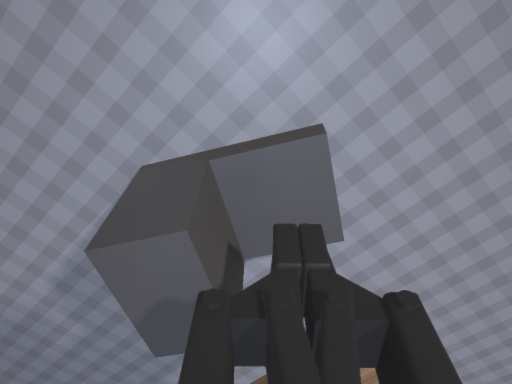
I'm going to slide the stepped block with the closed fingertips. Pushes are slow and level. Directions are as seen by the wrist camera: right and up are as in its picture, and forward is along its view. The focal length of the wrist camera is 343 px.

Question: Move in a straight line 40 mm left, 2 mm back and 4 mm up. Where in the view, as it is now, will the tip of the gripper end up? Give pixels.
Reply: (165, 236)

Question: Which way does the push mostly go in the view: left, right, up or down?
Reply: left

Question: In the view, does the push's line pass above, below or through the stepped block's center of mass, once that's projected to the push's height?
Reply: Above it

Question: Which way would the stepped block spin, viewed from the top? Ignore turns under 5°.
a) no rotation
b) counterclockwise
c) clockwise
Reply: b
